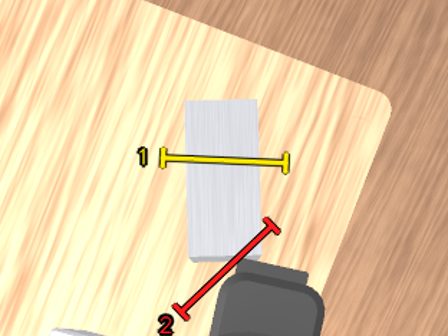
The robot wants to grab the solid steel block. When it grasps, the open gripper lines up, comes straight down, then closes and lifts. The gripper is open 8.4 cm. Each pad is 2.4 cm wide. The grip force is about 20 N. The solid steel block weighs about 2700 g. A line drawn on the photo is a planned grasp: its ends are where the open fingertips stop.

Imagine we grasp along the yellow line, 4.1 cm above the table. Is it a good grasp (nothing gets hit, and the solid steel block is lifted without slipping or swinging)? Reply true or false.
false
